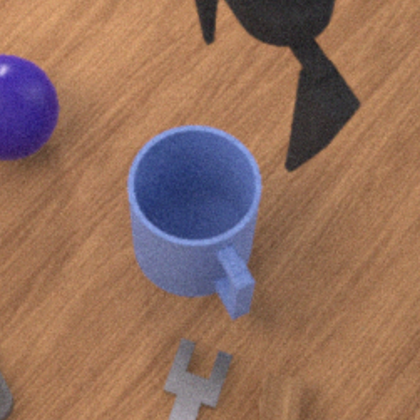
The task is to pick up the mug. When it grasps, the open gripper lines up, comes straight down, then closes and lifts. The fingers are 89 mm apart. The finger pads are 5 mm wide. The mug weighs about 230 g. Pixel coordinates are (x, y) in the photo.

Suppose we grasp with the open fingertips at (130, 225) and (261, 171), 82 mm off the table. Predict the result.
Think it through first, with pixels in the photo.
Way in: clear.
The fingers overlap it by 9 mm from their tips.
Width at the pads: 80 mm
Once gripped, the pads press on it head-on.
Weight: about 230 g
Center of mass: (197, 226), 3 mm horizontally from the middle of where it's gripped
The pads can hold that.
Answer: It's held firmly, and lifts cleanly.
